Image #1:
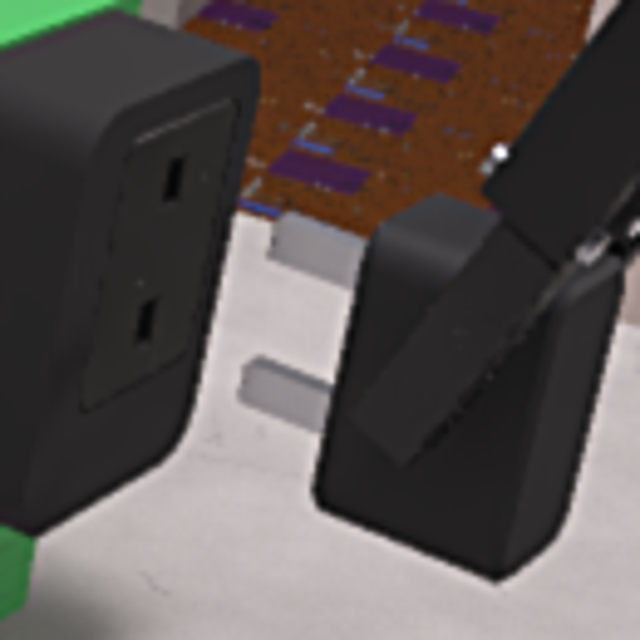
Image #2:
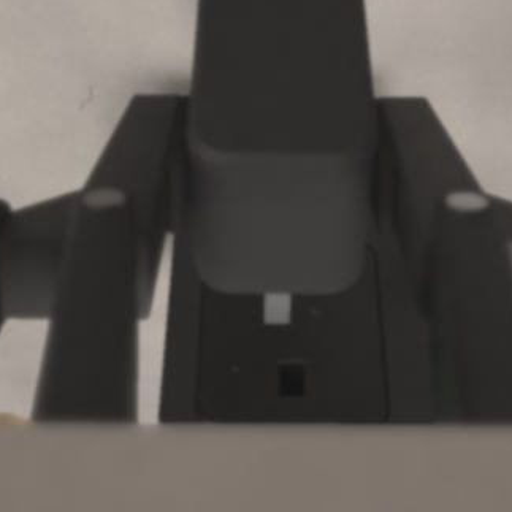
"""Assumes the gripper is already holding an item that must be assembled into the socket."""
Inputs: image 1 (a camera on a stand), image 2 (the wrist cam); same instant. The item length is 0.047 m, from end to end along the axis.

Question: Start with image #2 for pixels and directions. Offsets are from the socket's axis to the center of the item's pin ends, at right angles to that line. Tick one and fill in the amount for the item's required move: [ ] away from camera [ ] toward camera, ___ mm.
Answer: Toward camera, 3 mm
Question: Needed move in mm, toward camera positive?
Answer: 3 mm
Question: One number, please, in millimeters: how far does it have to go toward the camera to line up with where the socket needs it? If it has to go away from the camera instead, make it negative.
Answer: +3 mm
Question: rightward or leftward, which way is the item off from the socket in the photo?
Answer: leftward
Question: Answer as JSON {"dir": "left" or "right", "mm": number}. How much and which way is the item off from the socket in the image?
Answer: {"dir": "left", "mm": 3}
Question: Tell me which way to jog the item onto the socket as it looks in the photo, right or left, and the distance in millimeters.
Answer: Right, 3 millimeters
